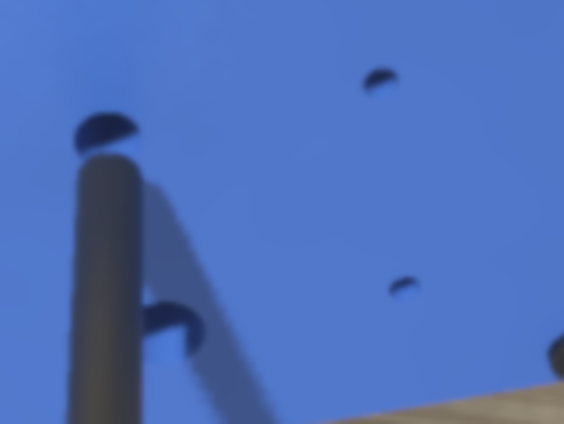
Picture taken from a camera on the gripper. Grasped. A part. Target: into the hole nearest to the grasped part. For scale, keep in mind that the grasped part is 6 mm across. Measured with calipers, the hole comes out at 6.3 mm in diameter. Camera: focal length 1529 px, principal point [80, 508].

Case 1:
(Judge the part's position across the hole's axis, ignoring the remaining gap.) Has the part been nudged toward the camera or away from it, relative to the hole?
Away from it

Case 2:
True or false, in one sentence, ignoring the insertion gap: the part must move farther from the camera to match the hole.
False, it must not move farther from the camera.

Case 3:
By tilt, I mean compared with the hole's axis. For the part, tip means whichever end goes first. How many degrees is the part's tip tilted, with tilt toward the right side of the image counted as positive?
2°
